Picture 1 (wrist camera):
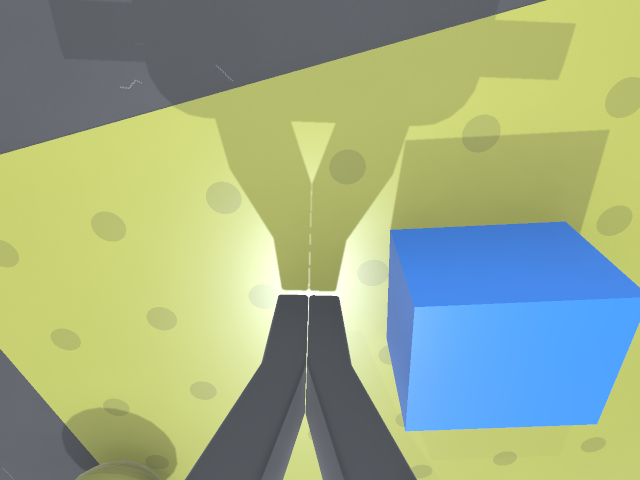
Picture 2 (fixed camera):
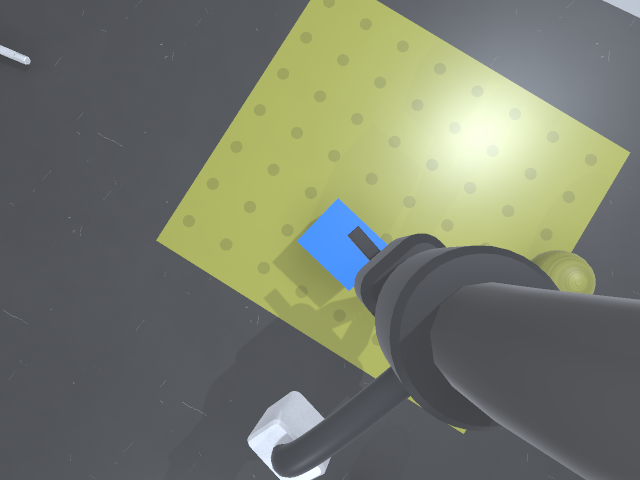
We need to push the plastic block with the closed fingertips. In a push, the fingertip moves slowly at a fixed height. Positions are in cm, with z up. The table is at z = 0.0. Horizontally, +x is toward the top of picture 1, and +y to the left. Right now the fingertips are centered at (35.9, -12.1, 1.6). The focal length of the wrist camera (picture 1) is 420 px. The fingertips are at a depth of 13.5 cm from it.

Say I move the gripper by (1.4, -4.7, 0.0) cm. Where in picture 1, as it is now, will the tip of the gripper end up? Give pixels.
(461, 284)

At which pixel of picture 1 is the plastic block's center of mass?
(488, 322)

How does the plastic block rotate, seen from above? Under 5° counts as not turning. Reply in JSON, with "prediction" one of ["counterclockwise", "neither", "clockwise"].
{"prediction": "clockwise"}

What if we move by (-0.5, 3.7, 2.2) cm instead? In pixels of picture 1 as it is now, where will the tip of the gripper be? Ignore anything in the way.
(176, 386)

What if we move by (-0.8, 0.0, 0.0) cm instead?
(308, 340)
